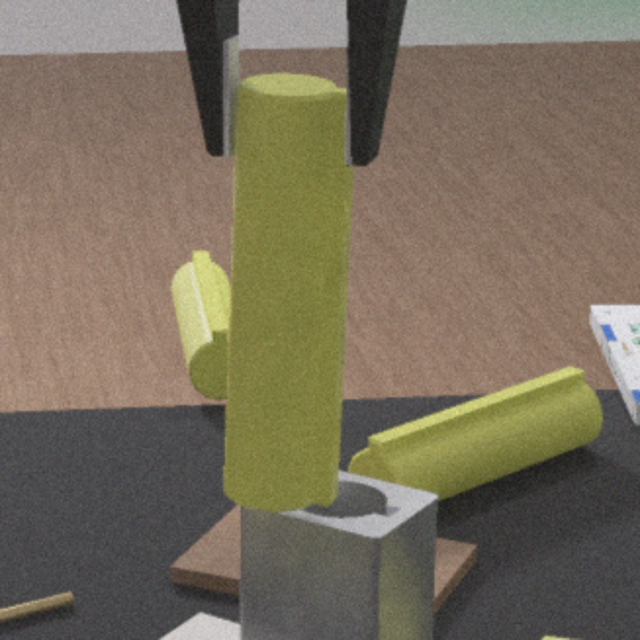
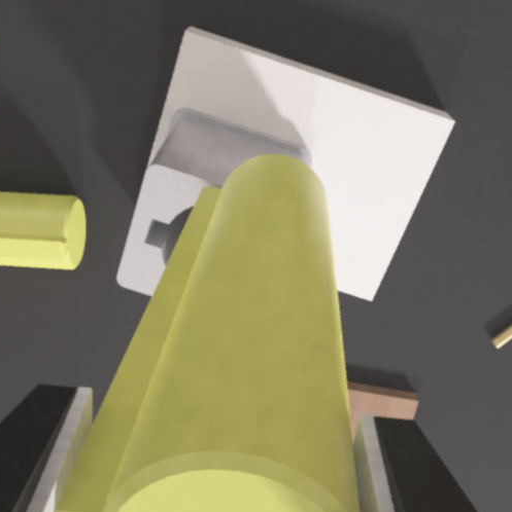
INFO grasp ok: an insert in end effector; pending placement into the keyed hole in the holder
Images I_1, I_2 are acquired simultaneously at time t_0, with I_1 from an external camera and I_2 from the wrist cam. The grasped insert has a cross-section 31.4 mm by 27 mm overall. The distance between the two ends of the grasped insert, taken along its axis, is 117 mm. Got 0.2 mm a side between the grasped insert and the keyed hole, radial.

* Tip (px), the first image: (272, 493)
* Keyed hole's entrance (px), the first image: (339, 498)
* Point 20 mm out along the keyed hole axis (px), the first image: (340, 433)
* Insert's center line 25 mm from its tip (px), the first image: (275, 410)
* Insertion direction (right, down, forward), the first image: [0.01, 0.96, 0.28]
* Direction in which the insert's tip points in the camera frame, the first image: [-0.02, 0.95, 0.30]
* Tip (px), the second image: (273, 205)
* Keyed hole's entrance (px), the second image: (212, 251)
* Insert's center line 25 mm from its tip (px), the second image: (268, 241)
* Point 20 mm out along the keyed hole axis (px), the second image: (204, 283)
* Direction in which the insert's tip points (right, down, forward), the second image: [0.12, -0.40, 0.91]
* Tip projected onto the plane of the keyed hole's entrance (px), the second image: (273, 198)
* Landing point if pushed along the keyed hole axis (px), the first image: (271, 513)

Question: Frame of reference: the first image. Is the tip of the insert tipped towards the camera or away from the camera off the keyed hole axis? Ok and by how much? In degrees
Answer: 1° away

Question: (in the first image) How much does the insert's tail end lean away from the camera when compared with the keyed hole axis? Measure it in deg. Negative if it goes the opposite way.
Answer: -1

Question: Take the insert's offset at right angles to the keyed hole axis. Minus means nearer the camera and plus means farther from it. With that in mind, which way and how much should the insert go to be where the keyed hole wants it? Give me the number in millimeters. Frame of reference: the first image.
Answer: +11 mm

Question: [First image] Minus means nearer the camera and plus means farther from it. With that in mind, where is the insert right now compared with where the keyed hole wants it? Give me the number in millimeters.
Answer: -11 mm

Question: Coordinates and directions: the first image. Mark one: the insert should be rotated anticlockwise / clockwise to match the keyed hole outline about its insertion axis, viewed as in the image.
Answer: clockwise

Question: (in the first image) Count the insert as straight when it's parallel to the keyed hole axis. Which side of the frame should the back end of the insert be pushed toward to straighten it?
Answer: Left

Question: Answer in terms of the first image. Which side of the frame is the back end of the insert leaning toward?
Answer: Right

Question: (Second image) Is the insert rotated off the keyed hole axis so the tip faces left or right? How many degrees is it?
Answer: 2° right

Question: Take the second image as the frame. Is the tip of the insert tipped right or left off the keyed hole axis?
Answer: Right
